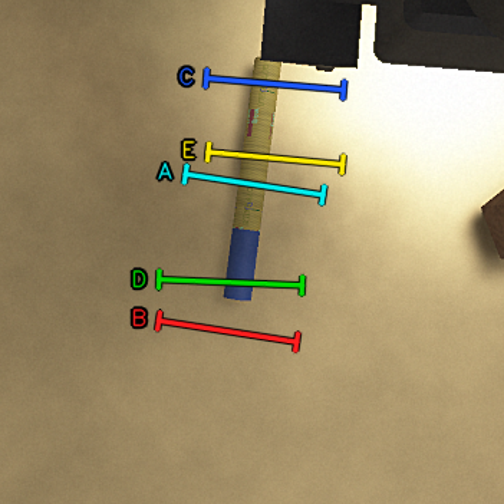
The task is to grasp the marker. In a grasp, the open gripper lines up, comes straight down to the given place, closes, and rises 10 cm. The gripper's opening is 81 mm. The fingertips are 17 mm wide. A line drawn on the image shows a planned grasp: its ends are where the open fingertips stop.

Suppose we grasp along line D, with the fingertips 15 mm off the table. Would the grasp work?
No.
